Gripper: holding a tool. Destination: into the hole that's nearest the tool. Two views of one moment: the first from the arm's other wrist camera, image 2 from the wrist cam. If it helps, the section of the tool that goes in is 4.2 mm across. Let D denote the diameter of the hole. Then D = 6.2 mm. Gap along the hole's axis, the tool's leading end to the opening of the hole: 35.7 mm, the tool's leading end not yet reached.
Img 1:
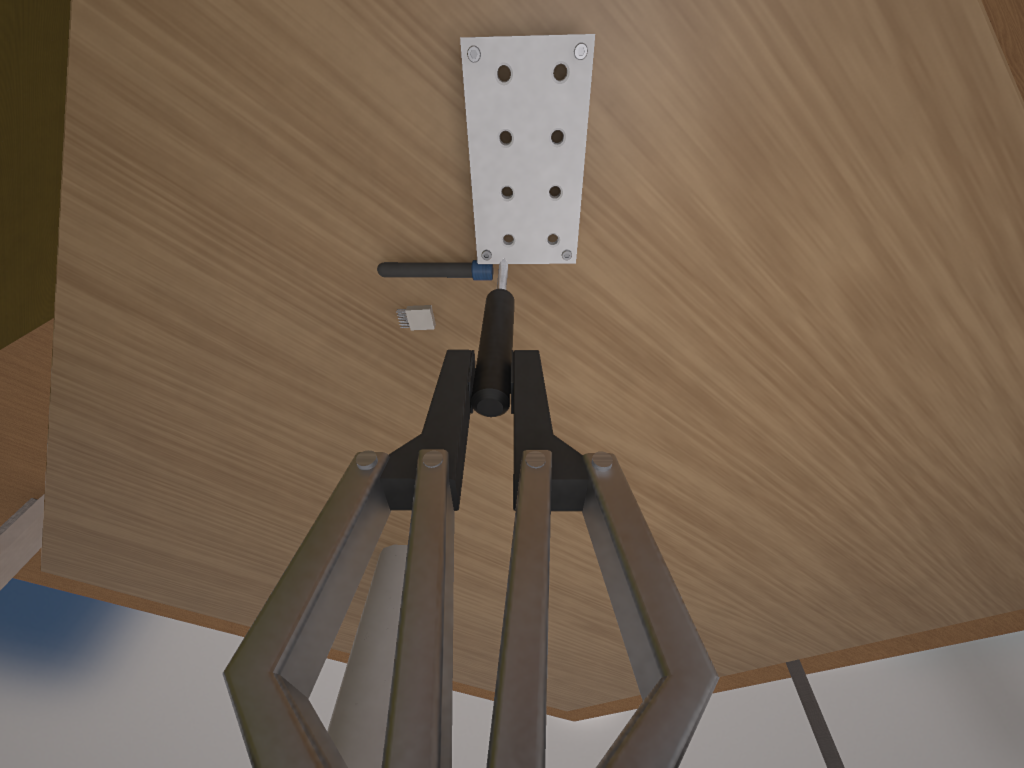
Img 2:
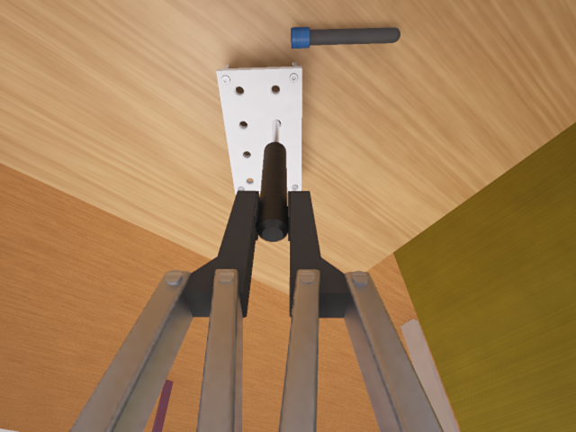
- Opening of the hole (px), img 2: (275, 90)
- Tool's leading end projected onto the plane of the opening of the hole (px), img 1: (508, 231)
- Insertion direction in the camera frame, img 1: [0.04, -0.65, 0.76]
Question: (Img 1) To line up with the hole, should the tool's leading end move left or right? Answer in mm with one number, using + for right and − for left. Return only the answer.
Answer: 0.7
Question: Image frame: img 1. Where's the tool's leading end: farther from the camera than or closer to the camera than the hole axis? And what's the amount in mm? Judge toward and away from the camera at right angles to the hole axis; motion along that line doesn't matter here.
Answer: Closer, 5.0 mm
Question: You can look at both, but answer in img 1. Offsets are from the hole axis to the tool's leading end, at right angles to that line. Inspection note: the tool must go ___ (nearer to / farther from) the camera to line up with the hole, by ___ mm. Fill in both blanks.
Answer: Farther from, 5.0 mm
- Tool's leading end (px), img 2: (276, 119)
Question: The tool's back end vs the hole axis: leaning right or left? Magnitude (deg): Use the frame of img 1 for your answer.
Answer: Right, 1°
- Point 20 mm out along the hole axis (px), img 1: (506, 255)
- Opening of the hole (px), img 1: (508, 240)
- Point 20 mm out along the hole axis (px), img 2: (275, 101)
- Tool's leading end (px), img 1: (504, 259)
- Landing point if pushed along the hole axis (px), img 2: (275, 97)
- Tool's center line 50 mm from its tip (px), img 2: (274, 161)
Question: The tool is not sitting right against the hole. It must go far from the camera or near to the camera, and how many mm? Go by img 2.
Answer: Near to the camera, by 5.0 mm.
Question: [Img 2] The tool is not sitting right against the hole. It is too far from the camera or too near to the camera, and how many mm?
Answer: Too far from the camera, by 5.0 mm.
